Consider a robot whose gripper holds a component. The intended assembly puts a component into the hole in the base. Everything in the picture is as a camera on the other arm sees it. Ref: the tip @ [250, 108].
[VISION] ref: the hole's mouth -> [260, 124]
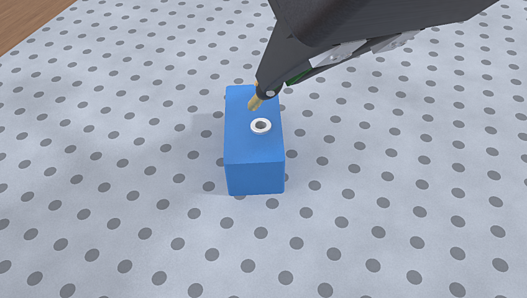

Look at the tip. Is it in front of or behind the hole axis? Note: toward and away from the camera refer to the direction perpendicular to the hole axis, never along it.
behind
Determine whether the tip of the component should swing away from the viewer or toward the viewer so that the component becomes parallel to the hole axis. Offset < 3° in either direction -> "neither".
toward
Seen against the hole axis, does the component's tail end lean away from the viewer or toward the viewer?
toward
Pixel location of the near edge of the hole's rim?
[261, 128]
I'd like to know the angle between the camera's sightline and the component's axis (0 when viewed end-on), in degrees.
43°
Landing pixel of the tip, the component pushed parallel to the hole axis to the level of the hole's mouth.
[251, 120]
